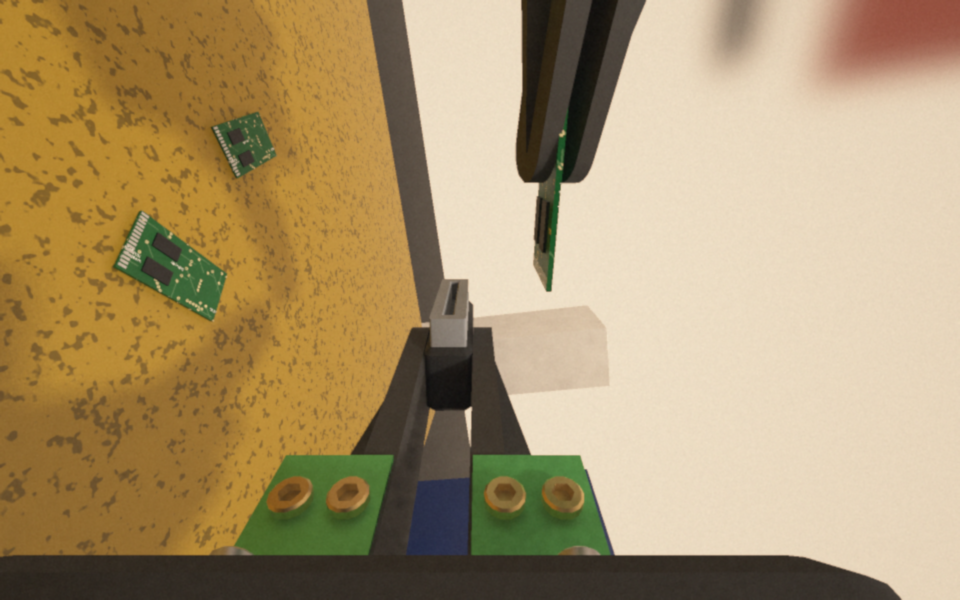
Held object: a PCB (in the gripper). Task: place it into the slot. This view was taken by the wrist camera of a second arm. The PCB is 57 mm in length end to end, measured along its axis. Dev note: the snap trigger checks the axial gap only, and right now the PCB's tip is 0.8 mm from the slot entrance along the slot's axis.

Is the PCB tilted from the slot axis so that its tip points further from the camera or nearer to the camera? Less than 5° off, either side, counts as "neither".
neither

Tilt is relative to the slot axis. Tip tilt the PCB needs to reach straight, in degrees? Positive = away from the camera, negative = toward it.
-2°

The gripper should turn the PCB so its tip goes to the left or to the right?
So the tip goes to the right.

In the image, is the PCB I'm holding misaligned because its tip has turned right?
No

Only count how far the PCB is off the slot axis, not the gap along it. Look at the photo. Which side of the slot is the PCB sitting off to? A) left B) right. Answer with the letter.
B

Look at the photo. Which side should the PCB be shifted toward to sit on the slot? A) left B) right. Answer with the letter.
A

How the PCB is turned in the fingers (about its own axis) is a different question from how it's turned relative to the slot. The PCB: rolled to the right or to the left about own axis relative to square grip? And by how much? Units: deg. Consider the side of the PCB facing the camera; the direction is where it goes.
14° left

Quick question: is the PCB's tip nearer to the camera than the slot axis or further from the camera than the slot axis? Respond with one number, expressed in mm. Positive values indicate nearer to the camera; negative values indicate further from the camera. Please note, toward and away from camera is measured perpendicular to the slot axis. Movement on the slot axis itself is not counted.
-19.6

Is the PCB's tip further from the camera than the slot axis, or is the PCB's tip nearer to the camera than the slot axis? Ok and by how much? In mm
19.6 mm further

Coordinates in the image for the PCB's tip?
(541, 277)

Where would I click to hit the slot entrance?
(452, 295)

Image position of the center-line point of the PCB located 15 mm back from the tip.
(544, 230)

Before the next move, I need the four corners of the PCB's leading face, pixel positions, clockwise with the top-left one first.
(532, 265), (537, 265), (551, 292), (545, 292)

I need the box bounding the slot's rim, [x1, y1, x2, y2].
[443, 281, 458, 314]

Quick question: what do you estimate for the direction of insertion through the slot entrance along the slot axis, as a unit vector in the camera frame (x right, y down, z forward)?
[0.00, 0.96, 0.28]

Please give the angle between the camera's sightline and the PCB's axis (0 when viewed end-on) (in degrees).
75

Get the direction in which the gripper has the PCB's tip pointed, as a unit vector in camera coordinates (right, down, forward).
[-0.02, 0.95, 0.32]

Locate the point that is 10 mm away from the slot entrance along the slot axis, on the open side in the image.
(451, 259)

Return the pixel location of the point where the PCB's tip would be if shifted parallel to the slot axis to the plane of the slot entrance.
(541, 279)

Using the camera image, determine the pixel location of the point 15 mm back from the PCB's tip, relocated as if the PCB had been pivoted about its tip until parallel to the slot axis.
(543, 229)
